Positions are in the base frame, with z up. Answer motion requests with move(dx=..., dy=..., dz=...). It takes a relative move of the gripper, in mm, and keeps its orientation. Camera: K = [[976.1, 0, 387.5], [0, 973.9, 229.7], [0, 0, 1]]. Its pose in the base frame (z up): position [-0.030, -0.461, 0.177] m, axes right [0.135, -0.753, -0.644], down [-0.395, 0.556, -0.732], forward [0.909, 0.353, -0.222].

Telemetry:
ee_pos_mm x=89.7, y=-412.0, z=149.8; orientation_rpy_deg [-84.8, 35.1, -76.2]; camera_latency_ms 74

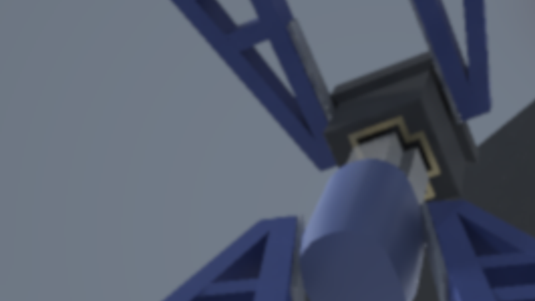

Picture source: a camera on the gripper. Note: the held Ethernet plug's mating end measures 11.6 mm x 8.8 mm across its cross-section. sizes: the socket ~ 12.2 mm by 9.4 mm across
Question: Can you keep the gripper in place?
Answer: move(dx=0.0, dy=0.0, dz=0.0)
